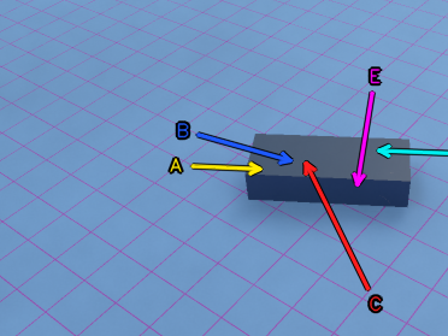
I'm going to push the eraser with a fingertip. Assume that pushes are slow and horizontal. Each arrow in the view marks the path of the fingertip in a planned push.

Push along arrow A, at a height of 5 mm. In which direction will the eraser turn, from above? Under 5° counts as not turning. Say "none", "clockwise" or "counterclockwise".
none
